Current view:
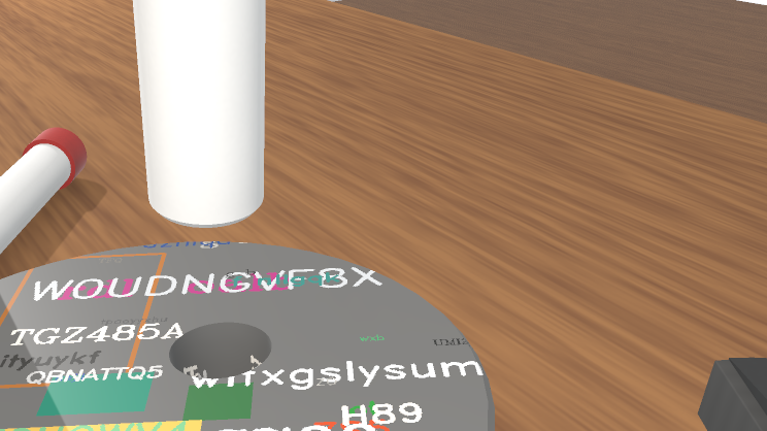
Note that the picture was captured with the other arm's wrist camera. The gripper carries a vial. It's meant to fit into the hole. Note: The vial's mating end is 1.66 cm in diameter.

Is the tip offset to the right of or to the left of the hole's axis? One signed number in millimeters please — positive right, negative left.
1

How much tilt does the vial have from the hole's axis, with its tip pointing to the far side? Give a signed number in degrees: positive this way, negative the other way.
7

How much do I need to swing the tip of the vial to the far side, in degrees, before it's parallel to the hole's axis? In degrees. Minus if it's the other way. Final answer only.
-7
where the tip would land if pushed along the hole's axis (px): (225, 363)

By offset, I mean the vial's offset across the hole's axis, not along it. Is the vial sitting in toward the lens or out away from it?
in

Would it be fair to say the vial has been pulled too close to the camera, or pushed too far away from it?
pulled
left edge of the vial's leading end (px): (154, 203)

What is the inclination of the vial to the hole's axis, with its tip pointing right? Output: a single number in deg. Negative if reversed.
-4

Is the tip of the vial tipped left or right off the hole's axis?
left
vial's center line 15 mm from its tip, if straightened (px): (195, 100)
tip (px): (206, 201)
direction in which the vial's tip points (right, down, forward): [-0.05, 0.81, 0.58]
